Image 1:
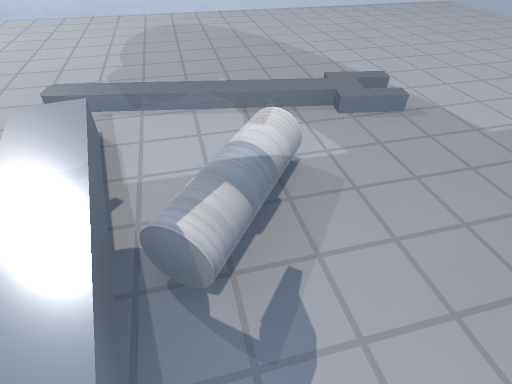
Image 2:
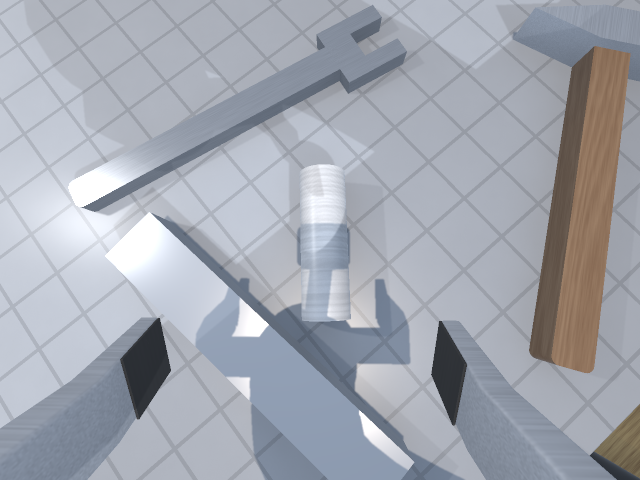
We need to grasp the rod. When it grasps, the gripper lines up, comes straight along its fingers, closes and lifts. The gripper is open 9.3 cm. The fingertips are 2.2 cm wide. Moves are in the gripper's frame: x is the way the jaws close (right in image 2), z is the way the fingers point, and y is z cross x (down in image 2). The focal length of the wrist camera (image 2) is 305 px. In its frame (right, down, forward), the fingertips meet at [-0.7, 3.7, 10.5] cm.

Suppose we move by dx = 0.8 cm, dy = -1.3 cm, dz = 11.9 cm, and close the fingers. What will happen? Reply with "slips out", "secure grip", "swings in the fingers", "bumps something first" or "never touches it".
slips out

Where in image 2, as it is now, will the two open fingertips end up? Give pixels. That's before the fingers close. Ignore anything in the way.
[258, 217] and [392, 218]

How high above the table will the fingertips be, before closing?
3.5 cm

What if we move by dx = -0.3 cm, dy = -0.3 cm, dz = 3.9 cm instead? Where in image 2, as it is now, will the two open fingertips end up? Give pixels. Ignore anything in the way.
[199, 284] and [400, 285]

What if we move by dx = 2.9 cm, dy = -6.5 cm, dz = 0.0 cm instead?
[227, 151] and [573, 150]

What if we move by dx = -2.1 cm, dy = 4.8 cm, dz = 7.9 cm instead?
[208, 325] and [351, 326]

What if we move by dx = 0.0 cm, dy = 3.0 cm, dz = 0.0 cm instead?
[180, 410] and [424, 414]

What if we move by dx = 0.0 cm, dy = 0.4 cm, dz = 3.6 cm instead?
[206, 300] and [408, 302]

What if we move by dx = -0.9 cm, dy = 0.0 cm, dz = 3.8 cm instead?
[189, 290] and [388, 292]

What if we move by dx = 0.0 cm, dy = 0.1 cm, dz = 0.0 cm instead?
[166, 346] and [434, 349]

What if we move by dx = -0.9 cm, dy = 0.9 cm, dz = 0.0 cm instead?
[145, 364] and [406, 368]
